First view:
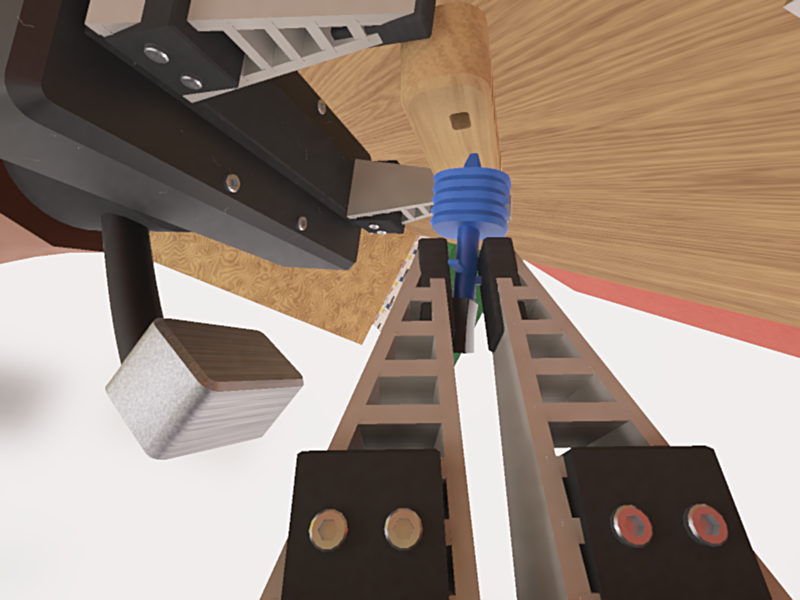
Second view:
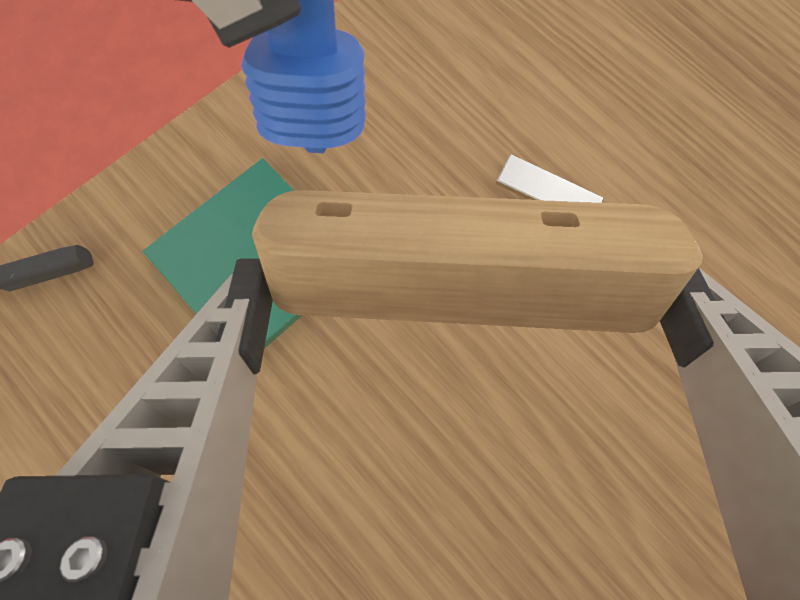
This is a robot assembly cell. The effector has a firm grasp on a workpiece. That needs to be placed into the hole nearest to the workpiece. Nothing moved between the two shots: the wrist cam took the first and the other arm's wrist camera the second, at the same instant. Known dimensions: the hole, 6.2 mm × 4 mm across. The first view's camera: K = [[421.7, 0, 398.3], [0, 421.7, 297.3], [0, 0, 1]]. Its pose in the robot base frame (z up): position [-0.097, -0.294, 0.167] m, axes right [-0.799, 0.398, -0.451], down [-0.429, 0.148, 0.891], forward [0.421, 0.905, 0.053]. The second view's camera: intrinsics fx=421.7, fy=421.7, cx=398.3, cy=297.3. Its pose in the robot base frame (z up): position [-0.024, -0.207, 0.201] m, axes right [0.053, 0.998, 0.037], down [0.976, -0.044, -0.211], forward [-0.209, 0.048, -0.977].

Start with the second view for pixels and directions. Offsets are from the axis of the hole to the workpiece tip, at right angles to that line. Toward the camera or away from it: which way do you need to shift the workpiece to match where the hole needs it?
Toward
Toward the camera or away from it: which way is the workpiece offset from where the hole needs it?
Away
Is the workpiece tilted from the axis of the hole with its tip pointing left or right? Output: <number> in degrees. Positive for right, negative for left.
-1
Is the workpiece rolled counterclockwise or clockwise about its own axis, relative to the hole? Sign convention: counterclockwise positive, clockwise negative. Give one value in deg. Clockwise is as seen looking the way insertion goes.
2
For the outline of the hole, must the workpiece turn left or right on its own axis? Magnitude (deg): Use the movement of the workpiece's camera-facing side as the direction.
2 deg left
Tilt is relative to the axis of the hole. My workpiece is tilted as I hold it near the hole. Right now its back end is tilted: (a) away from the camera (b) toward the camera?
b
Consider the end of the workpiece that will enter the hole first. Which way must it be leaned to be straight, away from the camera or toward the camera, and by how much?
Toward the camera, 7°
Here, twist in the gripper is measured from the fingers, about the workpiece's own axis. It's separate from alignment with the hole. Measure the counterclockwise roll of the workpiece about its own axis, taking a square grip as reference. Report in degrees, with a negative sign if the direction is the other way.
18
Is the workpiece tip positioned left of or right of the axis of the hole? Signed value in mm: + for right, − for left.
-1.5
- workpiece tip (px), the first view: (474, 156)
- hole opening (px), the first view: (460, 121)
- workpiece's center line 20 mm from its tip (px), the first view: (467, 255)
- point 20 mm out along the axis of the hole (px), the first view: (464, 212)
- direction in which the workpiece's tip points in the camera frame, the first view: [0.09, -0.99, 0.09]
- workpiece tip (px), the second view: (316, 149)
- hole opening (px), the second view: (333, 209)
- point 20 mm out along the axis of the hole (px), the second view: (318, 88)
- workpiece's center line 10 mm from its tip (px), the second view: (308, 88)
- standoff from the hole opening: 9.4 mm
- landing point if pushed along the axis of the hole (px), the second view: (323, 199)
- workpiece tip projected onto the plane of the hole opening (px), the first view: (472, 112)
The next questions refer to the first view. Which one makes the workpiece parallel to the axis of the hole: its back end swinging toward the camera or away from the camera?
toward
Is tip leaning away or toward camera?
toward
